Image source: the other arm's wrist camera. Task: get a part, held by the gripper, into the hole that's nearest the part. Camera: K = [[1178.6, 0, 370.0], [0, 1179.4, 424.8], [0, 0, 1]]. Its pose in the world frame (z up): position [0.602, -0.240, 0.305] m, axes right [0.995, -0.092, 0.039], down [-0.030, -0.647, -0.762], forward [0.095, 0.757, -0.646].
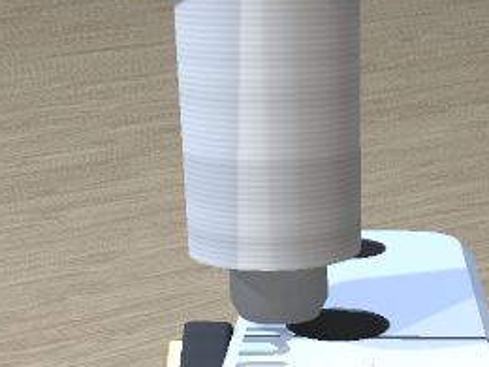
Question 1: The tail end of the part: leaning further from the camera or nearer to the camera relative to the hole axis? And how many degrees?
further, 1 deg
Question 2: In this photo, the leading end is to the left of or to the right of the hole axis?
left
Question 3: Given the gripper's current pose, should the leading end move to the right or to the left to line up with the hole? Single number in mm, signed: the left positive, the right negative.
-6
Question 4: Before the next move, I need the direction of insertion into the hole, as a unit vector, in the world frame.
[0.00, -0.29, -0.96]
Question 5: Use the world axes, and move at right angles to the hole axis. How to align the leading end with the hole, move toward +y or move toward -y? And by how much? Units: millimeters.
-y, 1 mm
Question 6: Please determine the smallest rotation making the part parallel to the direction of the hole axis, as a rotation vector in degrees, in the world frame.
[1, 1, 0]
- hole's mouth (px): (338, 324)
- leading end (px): (279, 312)
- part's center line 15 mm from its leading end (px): (275, 171)
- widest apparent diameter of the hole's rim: 100 px
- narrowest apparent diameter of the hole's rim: 32 px
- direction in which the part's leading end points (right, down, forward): [0.00, 0.93, 0.38]
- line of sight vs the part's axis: 73 deg
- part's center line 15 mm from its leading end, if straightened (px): (276, 172)
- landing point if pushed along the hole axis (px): (279, 323)
